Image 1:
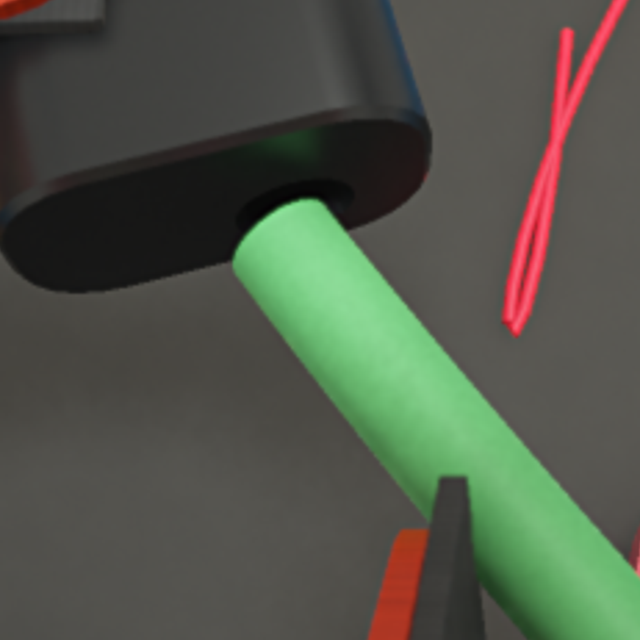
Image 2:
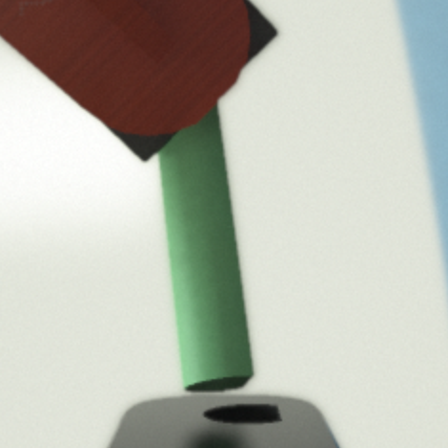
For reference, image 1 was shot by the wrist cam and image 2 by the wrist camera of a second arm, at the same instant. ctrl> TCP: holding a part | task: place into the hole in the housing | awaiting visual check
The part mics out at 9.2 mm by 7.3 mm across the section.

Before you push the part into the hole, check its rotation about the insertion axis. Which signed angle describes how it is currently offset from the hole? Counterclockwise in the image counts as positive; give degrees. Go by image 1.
+10°

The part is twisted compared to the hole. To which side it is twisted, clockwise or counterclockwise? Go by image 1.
Counterclockwise

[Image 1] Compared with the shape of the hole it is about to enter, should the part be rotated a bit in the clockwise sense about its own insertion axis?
Yes

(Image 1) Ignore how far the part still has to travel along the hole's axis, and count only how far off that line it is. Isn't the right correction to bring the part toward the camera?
No

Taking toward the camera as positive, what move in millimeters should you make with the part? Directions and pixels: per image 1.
-2.8 mm

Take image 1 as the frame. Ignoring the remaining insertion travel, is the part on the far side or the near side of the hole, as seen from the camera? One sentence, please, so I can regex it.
It is on the near side.

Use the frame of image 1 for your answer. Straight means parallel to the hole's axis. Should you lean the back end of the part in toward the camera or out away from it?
away

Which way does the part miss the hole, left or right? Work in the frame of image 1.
left

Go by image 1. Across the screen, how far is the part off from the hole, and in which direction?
1.9 mm to the left

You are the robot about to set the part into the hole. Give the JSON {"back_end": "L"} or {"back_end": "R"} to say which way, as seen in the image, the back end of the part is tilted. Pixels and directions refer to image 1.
{"back_end": "R"}

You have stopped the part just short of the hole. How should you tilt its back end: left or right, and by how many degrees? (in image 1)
Left, 21°
